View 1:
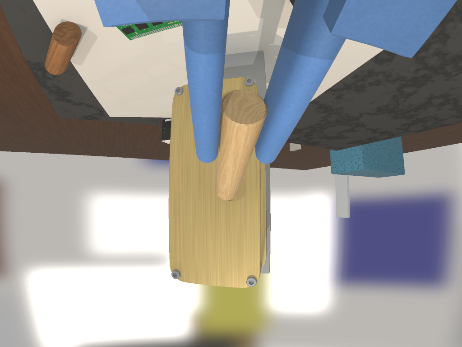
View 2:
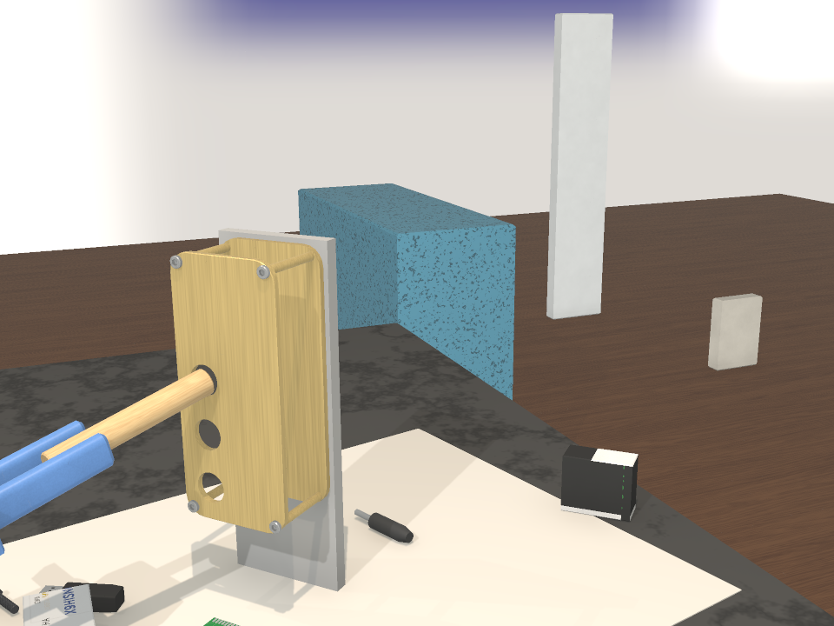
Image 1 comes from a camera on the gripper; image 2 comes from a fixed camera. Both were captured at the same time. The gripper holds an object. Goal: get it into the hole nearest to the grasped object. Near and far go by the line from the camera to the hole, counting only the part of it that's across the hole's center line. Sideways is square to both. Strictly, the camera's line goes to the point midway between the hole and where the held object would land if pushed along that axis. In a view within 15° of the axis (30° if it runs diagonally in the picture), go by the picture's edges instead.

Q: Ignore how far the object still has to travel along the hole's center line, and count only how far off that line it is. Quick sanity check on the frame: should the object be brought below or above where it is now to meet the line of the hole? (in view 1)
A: Above

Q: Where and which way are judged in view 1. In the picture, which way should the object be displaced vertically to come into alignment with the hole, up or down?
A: Up

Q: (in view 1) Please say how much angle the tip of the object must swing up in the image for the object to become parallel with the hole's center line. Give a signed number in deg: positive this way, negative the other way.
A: 13.4

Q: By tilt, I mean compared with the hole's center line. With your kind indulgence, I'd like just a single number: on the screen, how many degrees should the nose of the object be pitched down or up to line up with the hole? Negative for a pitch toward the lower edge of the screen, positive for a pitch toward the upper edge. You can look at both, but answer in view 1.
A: +13.4°

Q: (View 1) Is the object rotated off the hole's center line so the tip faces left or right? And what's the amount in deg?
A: left, 17.5 deg

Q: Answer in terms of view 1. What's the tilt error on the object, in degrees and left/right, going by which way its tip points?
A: 17.5° left

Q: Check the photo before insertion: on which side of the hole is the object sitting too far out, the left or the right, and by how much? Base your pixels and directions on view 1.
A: The left, 4 mm

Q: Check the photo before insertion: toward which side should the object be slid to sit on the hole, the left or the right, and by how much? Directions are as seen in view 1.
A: The right, 4 mm
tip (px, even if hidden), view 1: (226, 189)
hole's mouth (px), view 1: (233, 187)
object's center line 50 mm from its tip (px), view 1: (232, 159)
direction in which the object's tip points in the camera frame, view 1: [-0.08, 0.34, 0.94]
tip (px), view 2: (206, 380)
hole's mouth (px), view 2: (203, 380)
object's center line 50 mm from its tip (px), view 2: (123, 425)
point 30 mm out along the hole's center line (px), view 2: (165, 398)
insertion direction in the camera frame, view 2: [0.46, -0.23, 0.86]
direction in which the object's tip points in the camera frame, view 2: [0.69, -0.40, 0.60]
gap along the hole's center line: 3 mm
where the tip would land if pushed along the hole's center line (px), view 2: (209, 379)
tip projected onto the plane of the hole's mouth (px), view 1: (227, 189)
